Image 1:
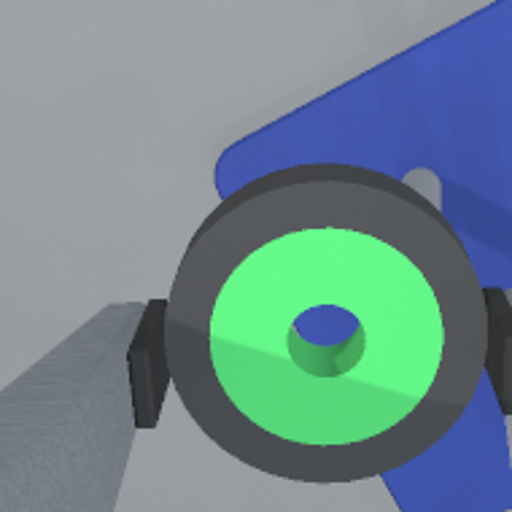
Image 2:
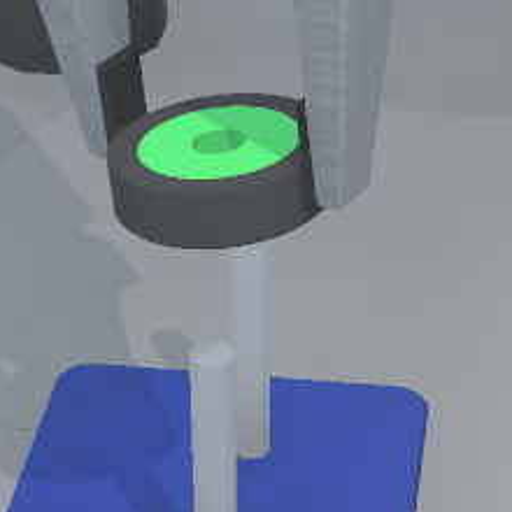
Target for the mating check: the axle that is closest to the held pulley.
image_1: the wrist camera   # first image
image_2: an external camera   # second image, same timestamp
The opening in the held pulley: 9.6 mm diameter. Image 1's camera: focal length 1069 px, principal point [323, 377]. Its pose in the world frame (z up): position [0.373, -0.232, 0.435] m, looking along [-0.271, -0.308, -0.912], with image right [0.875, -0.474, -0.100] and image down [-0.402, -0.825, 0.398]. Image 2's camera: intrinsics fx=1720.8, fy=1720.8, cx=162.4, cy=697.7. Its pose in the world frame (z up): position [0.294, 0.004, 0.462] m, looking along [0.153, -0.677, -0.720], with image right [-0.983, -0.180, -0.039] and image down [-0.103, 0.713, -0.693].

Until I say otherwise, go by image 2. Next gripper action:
Swing the held pulley's back end 5° right and 4° closer to the camera, pivoting on its leading end. Move the held pulley 3.0 mm left and 13.9 mm farther from the camera. Then slide it straight on.
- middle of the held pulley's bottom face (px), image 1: [325, 311]
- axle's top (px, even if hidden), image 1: [414, 278]
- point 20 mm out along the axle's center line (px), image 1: [411, 319]
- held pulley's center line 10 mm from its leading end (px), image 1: [326, 340]
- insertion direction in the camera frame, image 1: [0.10, -0.40, 0.91]
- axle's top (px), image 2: [212, 353]
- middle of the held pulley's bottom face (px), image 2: [225, 197]
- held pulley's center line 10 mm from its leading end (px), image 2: [219, 143]
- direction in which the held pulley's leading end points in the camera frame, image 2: [0.12, 0.74, 0.66]
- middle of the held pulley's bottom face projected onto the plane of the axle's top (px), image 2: [227, 394]
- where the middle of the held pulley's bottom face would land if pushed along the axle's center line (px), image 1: [350, 224]

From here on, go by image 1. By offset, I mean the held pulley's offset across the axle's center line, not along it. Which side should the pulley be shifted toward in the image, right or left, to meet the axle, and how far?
Right, 12.1 mm
